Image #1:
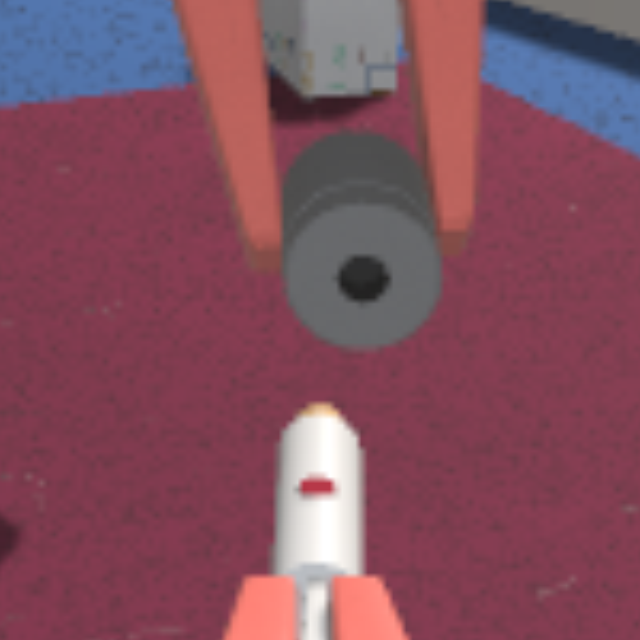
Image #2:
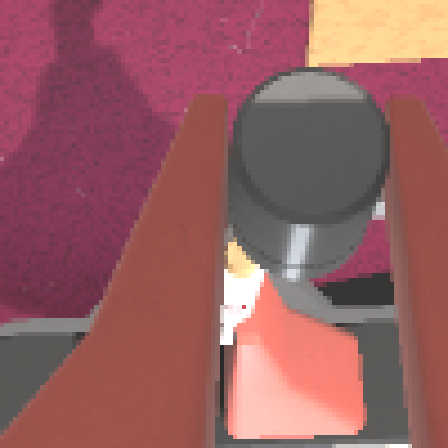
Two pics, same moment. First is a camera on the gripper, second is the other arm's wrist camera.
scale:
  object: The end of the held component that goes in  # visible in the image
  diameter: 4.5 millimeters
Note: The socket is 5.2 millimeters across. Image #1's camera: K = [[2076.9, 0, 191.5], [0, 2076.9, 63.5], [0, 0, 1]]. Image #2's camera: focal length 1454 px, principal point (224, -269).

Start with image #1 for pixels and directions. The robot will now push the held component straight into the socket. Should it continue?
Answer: Not yet. Swing the held component's back end 2.0° right, pivoting on its tip. Move the held component 5.5 mm right and 1.5 mm to the near side. Then slide it straight in.
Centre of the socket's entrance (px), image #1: (363, 279)
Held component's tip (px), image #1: (319, 425)
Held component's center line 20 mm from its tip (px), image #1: (317, 541)
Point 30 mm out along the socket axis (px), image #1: (378, 412)
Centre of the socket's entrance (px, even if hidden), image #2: (297, 205)
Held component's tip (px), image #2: (243, 252)
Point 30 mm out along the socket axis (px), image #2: (283, 267)
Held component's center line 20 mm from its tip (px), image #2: (234, 285)
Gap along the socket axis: 28.8 mm
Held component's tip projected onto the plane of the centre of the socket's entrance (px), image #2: (251, 191)
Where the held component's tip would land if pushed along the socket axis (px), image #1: (312, 296)
